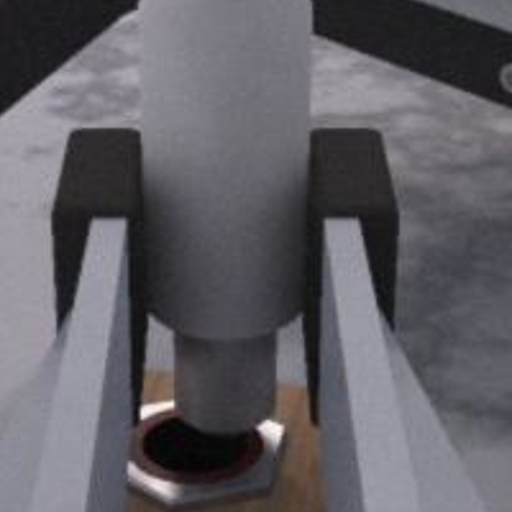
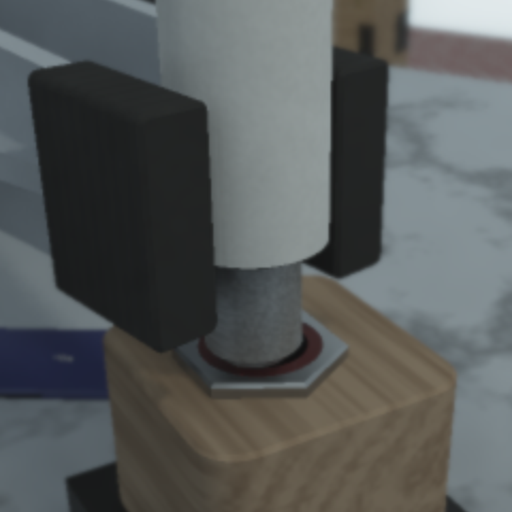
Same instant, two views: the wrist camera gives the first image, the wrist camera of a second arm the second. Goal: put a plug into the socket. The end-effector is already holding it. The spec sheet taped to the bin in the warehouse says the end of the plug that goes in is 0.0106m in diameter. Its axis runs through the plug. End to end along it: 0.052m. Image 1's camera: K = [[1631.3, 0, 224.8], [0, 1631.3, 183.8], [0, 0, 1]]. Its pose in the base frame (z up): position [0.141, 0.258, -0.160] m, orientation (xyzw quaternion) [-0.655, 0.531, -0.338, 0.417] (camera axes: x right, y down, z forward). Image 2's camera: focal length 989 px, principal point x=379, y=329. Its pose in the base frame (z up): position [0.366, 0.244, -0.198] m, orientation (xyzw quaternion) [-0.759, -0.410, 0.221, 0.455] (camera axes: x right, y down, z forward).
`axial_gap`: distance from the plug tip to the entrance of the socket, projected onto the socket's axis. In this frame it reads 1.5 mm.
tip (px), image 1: x=225, y=416
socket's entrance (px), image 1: x=194, y=443
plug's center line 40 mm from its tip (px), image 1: x=225, y=55
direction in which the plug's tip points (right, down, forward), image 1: [0.00, 0.91, 0.42]
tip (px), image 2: x=254, y=350
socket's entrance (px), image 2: x=260, y=343
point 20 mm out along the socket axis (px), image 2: x=257, y=180
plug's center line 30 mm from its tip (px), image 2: x=247, y=82
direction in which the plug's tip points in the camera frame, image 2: [-0.04, 0.87, 0.49]
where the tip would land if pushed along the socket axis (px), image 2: x=254, y=362
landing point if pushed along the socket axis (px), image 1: x=225, y=429
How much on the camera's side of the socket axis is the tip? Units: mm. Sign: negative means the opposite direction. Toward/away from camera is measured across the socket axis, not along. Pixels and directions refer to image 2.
+4.1
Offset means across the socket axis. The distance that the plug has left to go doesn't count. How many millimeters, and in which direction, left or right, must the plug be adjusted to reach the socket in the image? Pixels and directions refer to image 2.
0.8 mm, right
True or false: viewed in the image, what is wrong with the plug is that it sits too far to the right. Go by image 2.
False
